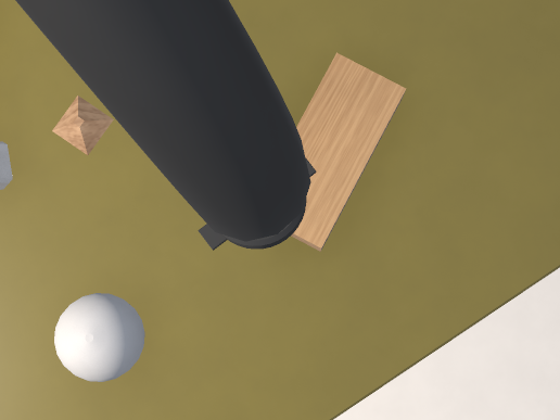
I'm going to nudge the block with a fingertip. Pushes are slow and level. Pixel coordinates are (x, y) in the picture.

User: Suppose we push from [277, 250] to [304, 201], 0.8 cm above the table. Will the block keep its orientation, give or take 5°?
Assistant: Yes.
